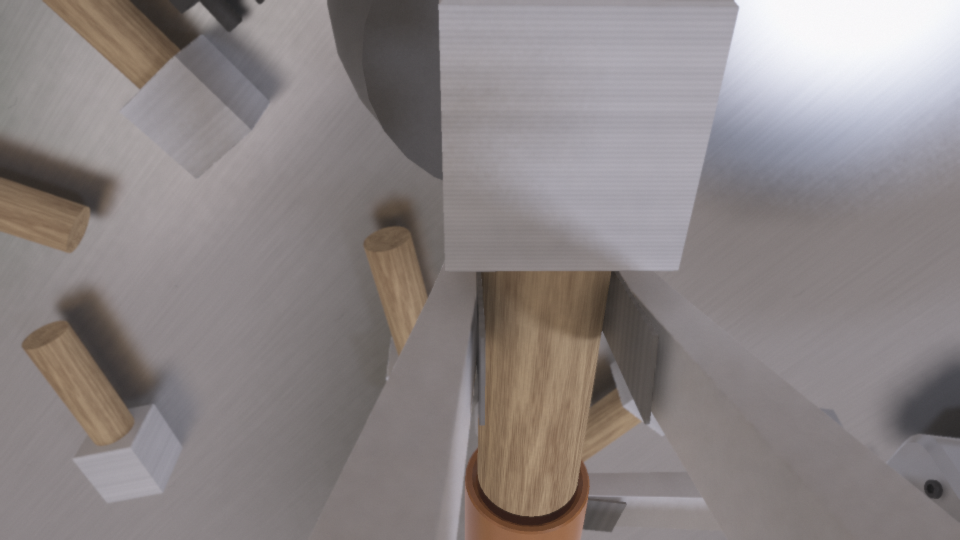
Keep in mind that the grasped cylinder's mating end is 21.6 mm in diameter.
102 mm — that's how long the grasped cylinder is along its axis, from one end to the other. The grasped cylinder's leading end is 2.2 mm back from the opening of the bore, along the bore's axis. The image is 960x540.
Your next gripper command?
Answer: It's lined up and straight, so push it straight in.
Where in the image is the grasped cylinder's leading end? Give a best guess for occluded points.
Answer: [527, 471]
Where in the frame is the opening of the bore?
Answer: [527, 476]
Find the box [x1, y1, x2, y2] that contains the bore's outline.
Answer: [476, 436, 578, 522]
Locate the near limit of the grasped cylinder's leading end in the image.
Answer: [523, 515]
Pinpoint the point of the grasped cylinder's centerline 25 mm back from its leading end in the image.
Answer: [534, 391]
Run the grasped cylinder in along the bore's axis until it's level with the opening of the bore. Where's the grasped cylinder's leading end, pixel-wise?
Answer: [527, 477]
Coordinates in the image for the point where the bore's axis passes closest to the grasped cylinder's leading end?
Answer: [527, 470]
